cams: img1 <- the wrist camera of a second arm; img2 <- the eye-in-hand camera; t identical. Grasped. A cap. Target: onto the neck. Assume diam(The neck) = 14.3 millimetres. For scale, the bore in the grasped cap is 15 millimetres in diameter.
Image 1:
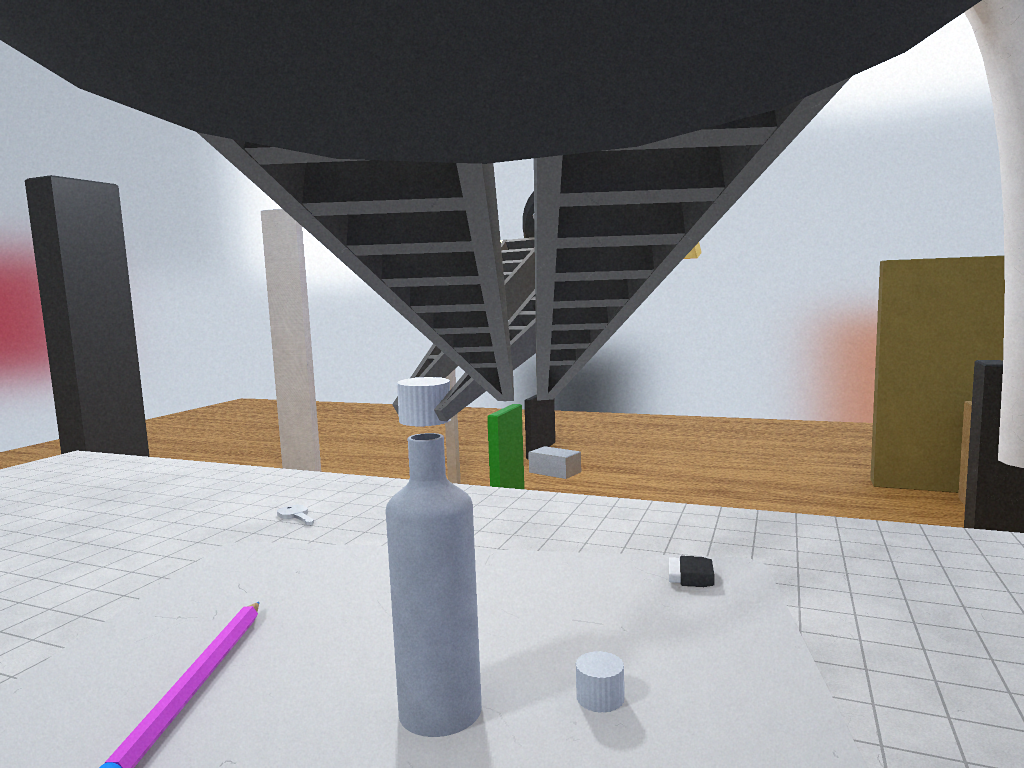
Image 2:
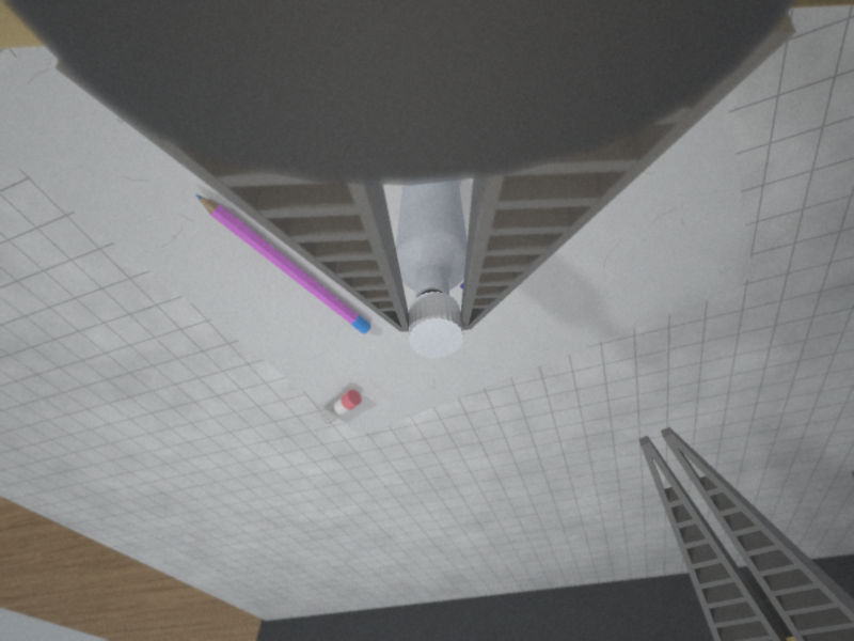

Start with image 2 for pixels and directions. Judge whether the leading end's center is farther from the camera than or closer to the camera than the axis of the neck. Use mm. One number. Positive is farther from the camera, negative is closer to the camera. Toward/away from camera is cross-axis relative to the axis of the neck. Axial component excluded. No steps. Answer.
0.5
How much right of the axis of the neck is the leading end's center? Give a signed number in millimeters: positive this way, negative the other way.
0.7
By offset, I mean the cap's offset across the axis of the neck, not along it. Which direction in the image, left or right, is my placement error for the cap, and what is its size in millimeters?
Right, 0.7 mm
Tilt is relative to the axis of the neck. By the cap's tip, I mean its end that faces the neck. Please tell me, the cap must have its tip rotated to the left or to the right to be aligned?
To the right.
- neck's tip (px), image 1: (425,436)
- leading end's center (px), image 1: (425,420)
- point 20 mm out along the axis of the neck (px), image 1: (423,387)
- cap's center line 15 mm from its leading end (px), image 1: (423,383)
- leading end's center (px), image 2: (434,311)
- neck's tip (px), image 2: (432,300)
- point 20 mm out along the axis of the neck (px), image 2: (432,333)
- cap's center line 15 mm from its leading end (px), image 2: (436,337)
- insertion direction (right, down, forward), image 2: [0.00, -0.65, 0.76]
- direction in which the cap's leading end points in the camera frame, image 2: [-0.03, -0.66, 0.75]
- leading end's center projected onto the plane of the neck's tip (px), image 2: (434,301)
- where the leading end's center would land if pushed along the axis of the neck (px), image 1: (426,437)
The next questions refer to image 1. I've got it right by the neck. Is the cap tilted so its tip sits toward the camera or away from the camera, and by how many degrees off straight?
Tip away from the camera, 2.1°
